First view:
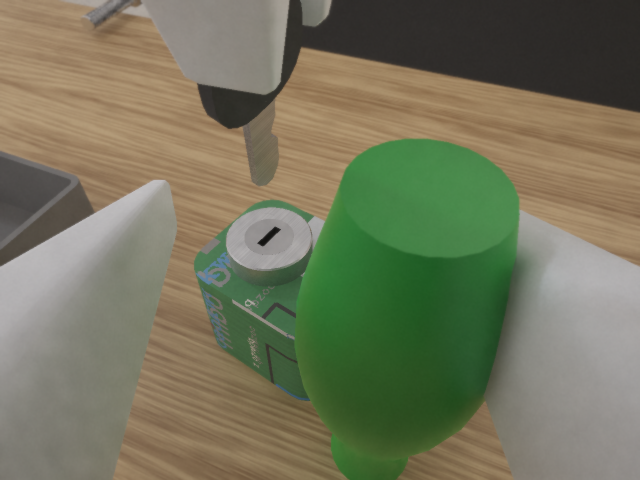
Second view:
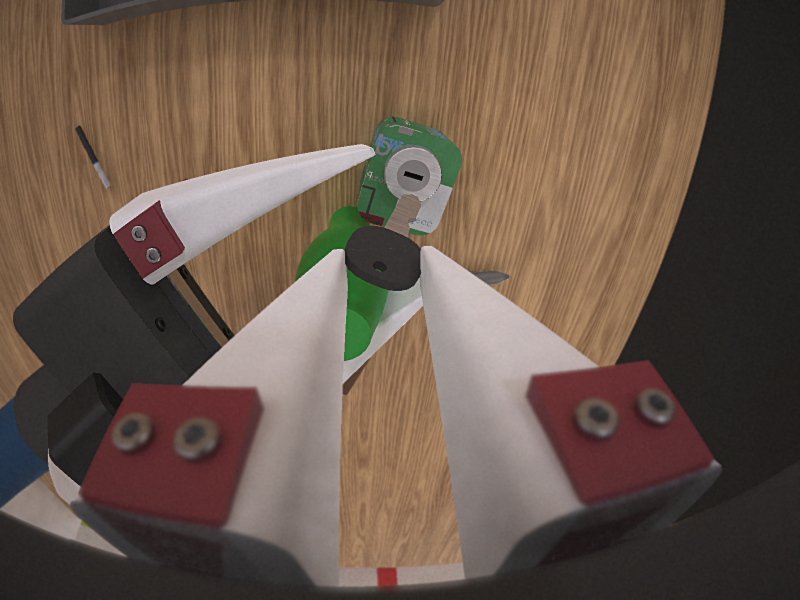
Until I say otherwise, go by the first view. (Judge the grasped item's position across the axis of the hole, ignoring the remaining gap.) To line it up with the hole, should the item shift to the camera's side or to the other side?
the other side
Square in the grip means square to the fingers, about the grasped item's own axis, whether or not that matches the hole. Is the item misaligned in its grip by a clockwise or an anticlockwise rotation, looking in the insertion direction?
Clockwise
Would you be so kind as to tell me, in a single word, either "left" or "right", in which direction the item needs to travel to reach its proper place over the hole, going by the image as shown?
left
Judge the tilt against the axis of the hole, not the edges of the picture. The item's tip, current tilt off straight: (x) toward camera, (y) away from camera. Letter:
y
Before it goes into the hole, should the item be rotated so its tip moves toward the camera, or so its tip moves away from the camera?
It should be rotated so its tip moves toward the camera.
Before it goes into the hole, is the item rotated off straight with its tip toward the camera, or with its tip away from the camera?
It's rotated with its tip away from the camera.
